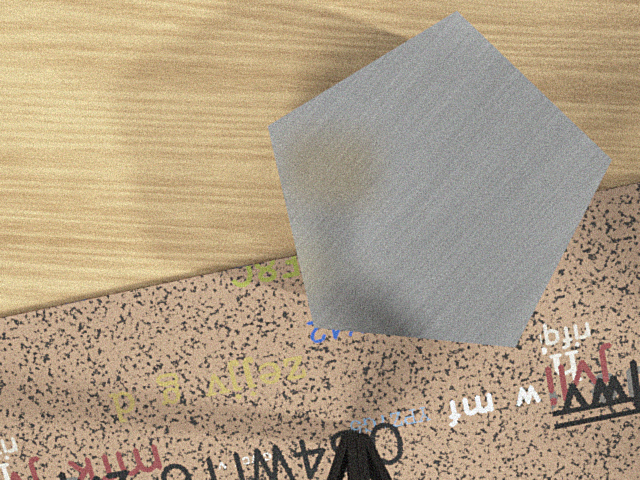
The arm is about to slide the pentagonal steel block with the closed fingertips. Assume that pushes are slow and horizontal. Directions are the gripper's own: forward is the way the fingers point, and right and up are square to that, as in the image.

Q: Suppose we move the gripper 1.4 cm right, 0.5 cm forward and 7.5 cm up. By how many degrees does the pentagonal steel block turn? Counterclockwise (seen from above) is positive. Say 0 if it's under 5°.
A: 0

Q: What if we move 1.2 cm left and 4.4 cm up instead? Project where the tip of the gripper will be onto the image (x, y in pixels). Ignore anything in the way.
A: (318, 308)

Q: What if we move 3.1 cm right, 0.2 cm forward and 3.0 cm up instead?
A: (461, 352)

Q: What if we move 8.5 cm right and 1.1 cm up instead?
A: (635, 415)

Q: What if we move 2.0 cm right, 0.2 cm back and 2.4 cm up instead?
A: (425, 377)
